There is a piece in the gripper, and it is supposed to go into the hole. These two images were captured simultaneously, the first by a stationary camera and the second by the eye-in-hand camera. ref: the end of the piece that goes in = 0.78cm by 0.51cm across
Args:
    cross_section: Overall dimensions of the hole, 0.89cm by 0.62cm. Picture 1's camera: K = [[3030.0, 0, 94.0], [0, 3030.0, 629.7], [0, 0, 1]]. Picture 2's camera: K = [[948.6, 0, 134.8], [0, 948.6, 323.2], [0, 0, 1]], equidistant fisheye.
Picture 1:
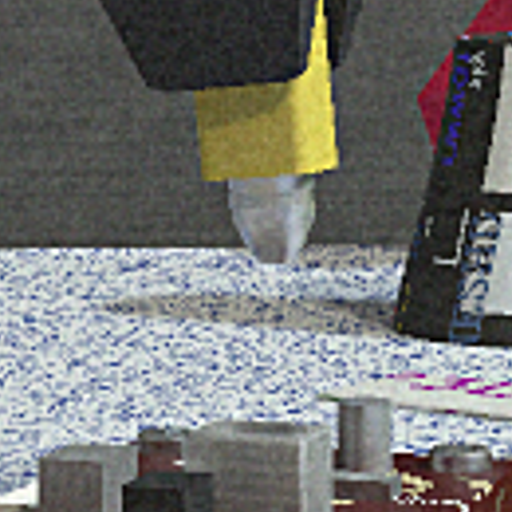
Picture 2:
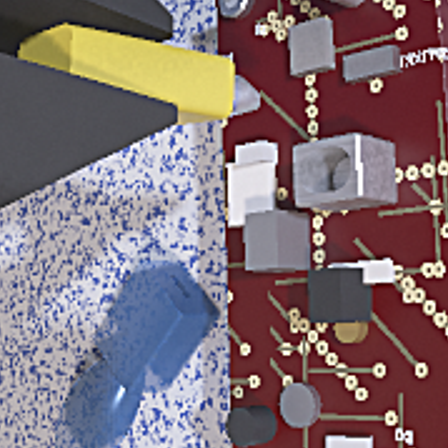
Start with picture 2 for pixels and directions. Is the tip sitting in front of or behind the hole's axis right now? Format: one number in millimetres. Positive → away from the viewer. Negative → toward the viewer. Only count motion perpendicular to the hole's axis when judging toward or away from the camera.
+3.1
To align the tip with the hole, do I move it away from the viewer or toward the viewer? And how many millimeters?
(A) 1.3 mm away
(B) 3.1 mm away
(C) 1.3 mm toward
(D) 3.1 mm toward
D
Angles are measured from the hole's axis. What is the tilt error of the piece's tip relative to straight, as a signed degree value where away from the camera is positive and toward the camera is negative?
-5°
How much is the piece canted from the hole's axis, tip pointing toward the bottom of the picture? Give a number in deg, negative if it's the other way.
-2
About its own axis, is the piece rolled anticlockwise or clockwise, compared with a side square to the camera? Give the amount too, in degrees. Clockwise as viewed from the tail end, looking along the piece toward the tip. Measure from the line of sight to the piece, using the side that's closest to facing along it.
Anticlockwise, 14 degrees
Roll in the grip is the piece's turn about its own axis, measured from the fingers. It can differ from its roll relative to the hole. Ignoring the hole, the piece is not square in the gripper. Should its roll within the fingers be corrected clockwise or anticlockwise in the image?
Anticlockwise
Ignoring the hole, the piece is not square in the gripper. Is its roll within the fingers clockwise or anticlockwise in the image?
Clockwise
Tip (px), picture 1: (278, 262)
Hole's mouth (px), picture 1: (258, 428)
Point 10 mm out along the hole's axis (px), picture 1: (258, 318)
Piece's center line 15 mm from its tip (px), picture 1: (262, 95)
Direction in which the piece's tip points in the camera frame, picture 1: [0.11, 0.97, 0.20]
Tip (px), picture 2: (250, 101)
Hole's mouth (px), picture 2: (324, 170)
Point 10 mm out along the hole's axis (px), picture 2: (278, 160)
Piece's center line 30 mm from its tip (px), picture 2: (47, 65)
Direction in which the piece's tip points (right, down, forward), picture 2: [0.80, -0.01, 0.59]
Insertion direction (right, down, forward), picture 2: [0.75, 0.00, 0.67]
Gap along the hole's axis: 14.1 mm
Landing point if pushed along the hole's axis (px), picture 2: (317, 118)
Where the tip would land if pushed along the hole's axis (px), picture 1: (278, 414)
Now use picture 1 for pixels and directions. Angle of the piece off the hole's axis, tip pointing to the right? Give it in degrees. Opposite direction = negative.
+5
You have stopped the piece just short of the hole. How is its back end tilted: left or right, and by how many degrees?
Left, 5°
